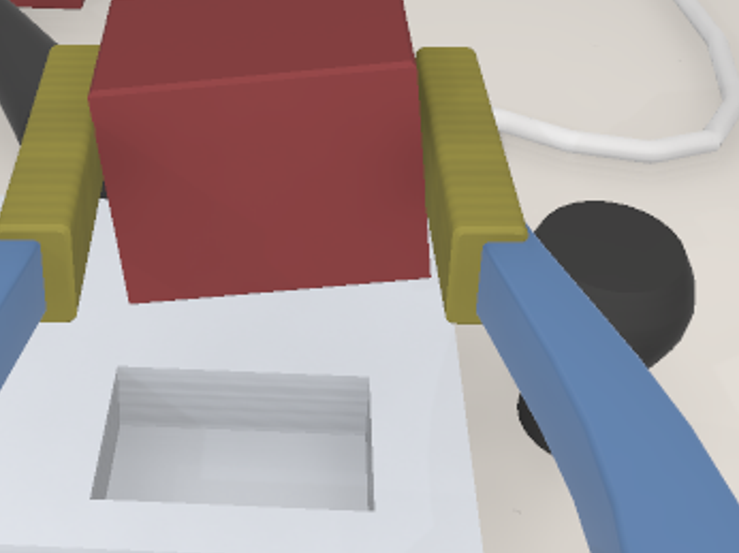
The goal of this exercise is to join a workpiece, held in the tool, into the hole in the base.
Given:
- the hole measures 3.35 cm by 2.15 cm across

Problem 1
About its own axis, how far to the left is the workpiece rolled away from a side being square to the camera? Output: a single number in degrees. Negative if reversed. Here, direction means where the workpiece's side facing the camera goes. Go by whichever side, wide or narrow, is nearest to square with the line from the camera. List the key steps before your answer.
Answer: Across its lower end, its midline runs from (142, 245) to (416, 221)
Square to the camera, that would run from (142, 252) to (415, 214)
So it's rolled about 4° to the left
Final answer: 4

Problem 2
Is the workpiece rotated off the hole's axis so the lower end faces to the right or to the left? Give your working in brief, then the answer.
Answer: Lower end at (279, 233)
20 mm back along its center line: (259, 86)
If it were straight, that would be at (282, 85)
The difference has a component of 23.0 px to the left
At about 9.23 px/mm, that's 23.0 / 9.23 = 2.5 mm
Its top leans asin(2.5 / 20) = 7° that way, so its lower end points to the right
Final answer: Right

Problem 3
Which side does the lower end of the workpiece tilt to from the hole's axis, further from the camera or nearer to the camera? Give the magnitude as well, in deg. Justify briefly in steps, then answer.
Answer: Lower end at (279, 233)
20 mm back along its center line: (259, 86)
If it were straight, that would be at (282, 85)
The difference has a component of 0.1 px nearer to the camera
At about 4.89 px/mm, that's 0.1 / 4.89 = 0.0 mm
Its top leans asin(0.0 / 20) = 0° that way
Final answer: 0°

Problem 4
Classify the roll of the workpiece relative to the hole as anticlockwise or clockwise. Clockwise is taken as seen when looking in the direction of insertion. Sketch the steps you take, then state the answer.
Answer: Across its lower end, its midline runs from (142, 245) to (416, 221)
Matched to the hole, that would run from (143, 241) to (417, 225)
So it's rolled about 2° anticlockwise
Final answer: Anticlockwise

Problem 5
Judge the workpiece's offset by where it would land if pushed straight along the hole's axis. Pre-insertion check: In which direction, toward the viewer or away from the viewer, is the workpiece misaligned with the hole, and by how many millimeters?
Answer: Away from the viewer, 0.9 mm

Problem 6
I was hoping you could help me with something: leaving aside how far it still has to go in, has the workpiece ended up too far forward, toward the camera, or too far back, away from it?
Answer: back

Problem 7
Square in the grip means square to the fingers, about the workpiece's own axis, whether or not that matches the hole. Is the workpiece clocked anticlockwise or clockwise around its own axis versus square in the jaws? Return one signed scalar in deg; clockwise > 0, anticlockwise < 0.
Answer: 0

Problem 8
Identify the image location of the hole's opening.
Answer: (237, 434)

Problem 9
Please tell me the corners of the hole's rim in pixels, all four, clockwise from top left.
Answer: (117, 366), (369, 376), (374, 511), (89, 499)

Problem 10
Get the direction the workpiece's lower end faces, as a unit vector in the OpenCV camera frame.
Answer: [0.11, 0.90, 0.43]

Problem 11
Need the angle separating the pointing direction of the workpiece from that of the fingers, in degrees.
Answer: 90

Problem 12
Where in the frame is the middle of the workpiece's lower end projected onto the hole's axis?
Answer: (239, 237)

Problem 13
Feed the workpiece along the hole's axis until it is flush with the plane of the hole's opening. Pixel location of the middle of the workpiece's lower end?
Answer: (274, 429)

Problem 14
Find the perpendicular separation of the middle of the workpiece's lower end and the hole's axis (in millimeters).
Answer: 4.7
